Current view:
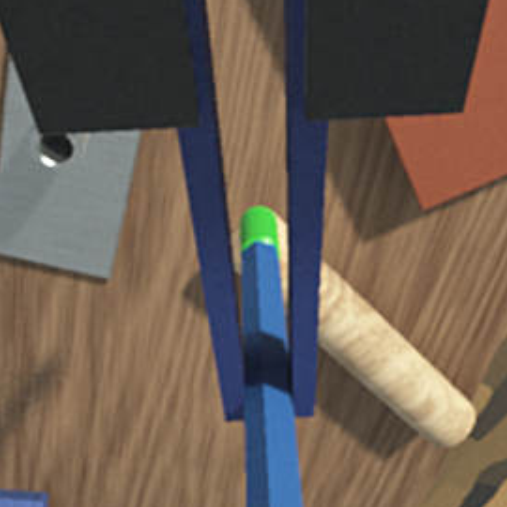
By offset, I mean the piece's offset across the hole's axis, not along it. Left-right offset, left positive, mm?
-43.5 mm
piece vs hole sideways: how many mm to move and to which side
43.5 mm, left
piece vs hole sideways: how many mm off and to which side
43.5 mm, right
